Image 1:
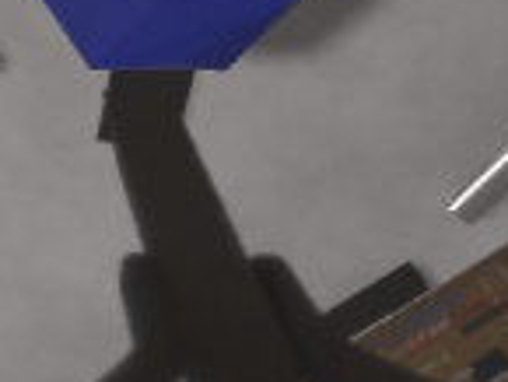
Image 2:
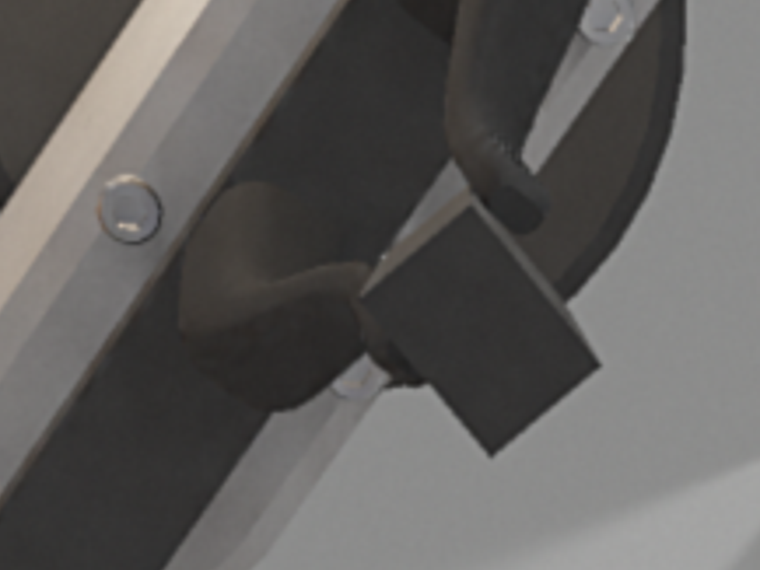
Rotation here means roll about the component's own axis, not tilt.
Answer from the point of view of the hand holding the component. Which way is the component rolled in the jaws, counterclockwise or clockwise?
counterclockwise
